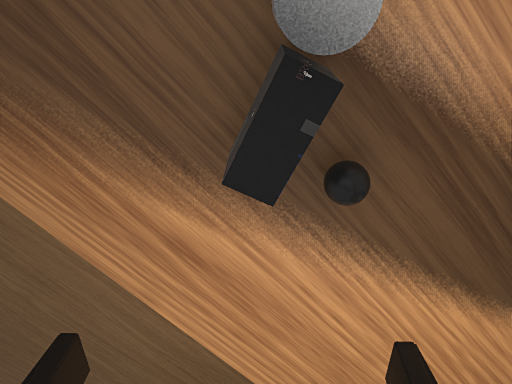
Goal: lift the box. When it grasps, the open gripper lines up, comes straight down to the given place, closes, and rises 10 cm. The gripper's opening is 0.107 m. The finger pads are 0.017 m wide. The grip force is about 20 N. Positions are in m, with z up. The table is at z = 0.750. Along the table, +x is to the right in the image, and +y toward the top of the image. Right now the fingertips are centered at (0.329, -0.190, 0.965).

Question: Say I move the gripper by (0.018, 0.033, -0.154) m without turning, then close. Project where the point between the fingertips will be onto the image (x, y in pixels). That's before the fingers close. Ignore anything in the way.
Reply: (278, 132)

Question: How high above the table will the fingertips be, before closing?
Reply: 0.061 m

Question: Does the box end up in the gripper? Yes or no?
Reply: Yes

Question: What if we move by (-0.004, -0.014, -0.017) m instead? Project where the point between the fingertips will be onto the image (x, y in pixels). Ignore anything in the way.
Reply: (230, 342)

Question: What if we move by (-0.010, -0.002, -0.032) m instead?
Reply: (219, 294)

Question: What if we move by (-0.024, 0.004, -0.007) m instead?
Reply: (170, 330)

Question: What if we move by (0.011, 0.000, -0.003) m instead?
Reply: (267, 348)

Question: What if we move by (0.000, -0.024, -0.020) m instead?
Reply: (240, 354)

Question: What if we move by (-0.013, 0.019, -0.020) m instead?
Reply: (203, 275)

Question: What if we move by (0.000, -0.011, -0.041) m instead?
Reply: (243, 295)

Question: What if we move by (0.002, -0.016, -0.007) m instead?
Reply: (242, 367)
